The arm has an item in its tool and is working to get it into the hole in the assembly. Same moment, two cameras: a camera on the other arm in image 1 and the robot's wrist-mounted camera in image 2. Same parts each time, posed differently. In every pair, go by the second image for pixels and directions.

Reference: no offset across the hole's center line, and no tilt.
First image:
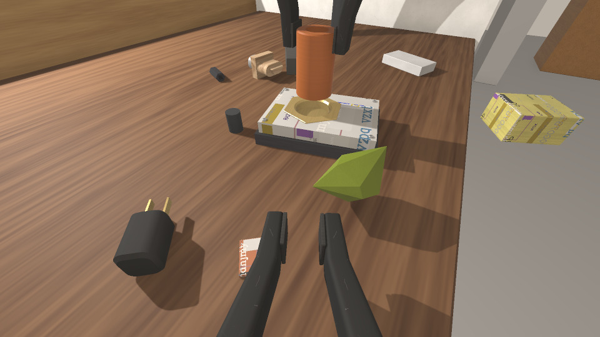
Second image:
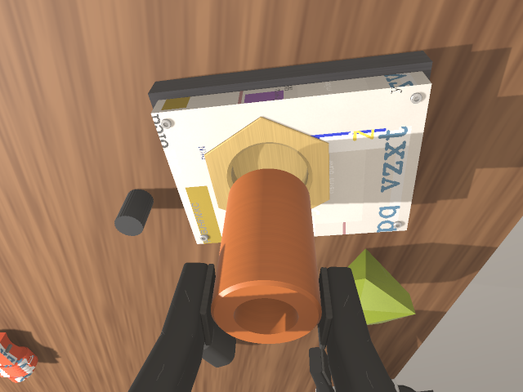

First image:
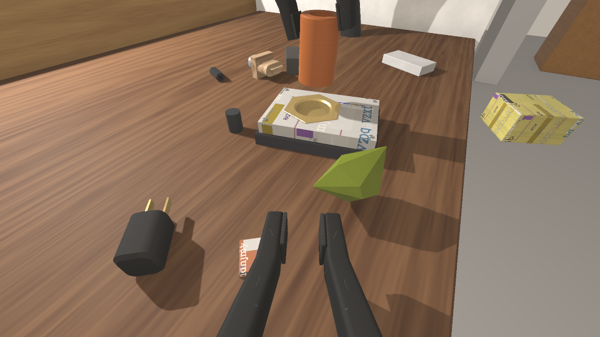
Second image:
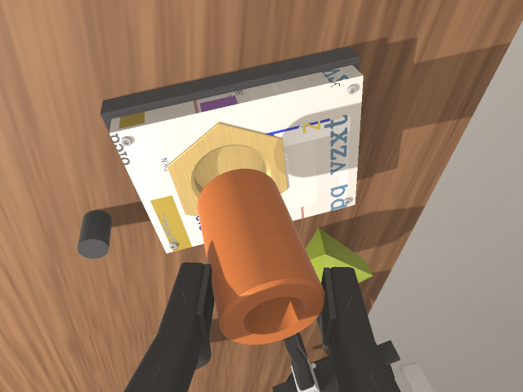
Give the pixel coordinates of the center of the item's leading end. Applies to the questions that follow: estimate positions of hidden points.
(238, 202)

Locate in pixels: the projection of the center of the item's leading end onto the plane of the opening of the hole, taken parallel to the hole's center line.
(229, 166)

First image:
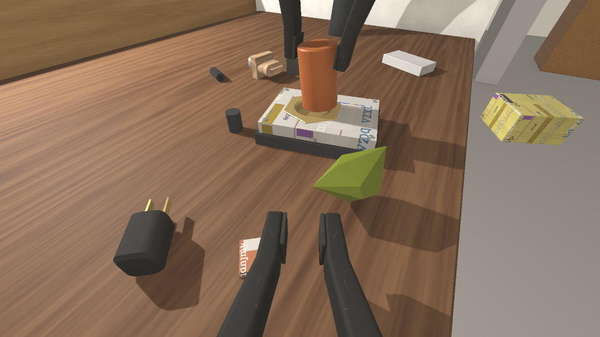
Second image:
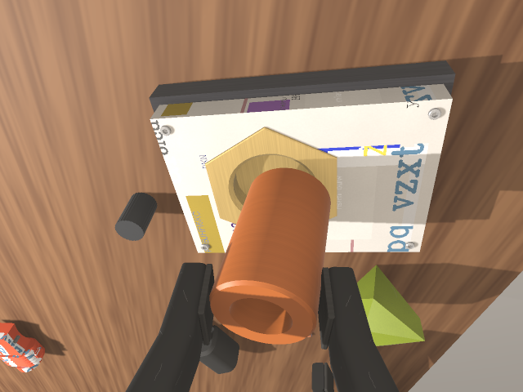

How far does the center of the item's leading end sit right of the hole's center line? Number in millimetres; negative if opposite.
7.6

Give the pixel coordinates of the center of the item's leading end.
(289, 201)

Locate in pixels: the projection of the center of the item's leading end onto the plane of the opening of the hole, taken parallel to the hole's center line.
(289, 193)

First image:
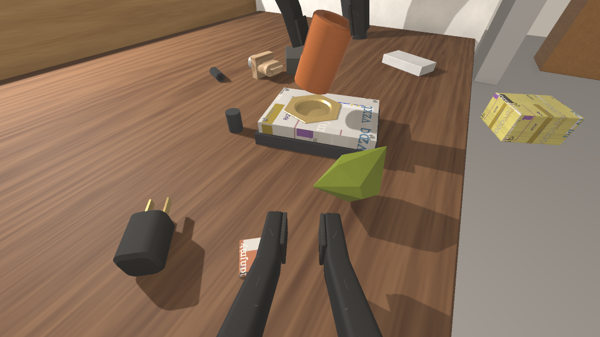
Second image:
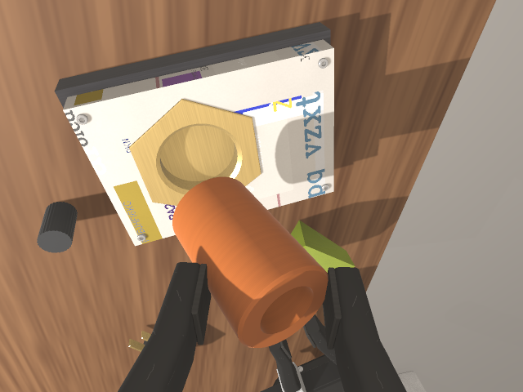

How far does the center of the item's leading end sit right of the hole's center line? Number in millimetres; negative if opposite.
0.2

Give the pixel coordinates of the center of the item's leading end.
(212, 213)

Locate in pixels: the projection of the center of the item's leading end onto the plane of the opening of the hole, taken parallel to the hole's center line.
(203, 174)

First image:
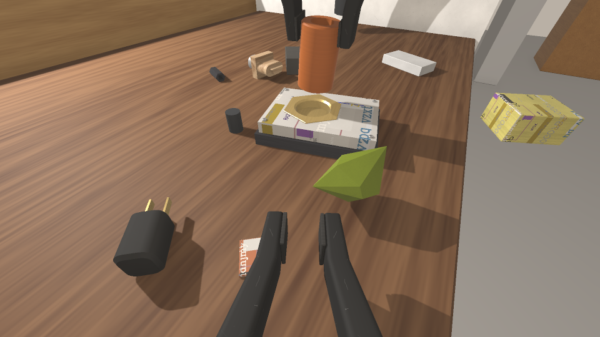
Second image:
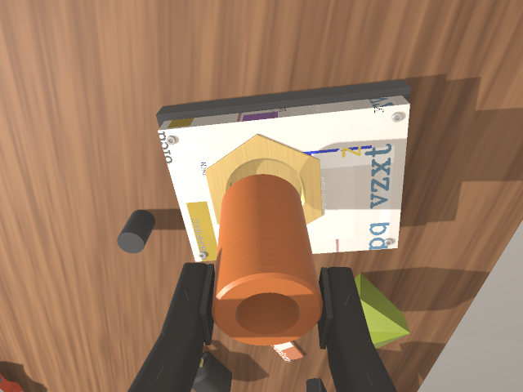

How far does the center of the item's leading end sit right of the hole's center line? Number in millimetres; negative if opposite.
-1.4

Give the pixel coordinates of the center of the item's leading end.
(261, 208)

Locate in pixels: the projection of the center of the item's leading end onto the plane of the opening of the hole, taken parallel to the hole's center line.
(263, 183)

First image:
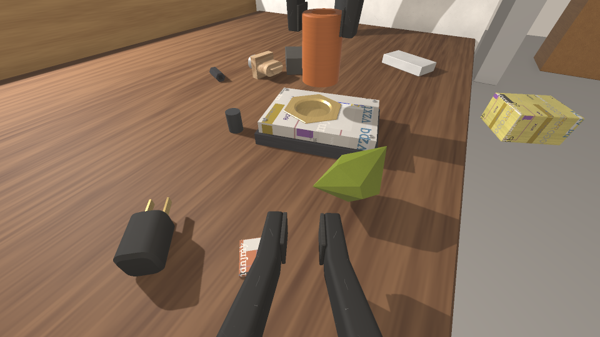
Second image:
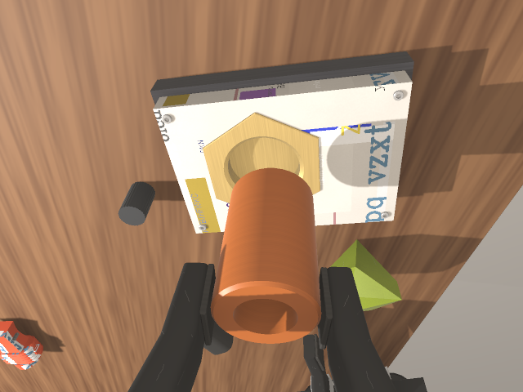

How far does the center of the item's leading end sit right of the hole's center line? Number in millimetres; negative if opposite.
4.6

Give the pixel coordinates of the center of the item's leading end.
(271, 201)

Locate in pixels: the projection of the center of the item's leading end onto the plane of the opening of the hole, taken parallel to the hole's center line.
(272, 163)
